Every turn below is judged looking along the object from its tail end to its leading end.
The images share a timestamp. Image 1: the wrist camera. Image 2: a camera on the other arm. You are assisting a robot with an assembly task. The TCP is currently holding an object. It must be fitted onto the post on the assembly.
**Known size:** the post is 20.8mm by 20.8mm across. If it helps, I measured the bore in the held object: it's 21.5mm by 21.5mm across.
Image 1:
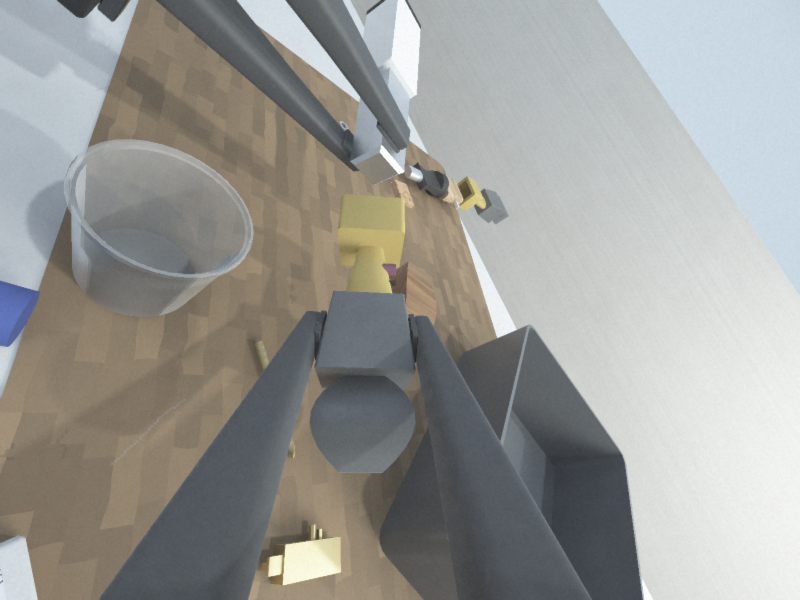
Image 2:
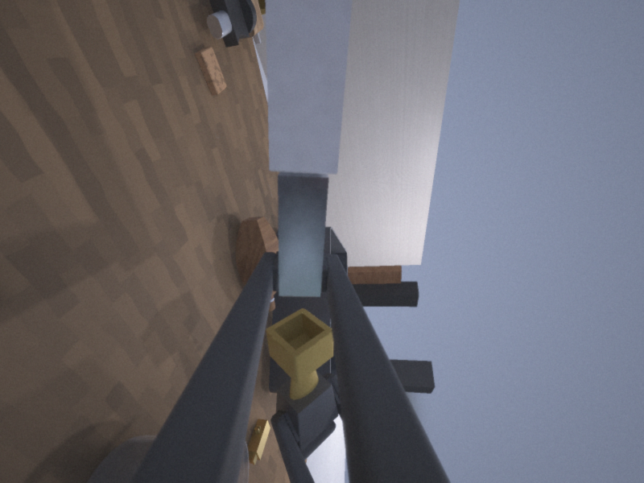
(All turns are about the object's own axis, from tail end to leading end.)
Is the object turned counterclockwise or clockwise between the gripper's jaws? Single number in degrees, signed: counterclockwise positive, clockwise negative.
0
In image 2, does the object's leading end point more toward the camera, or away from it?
toward
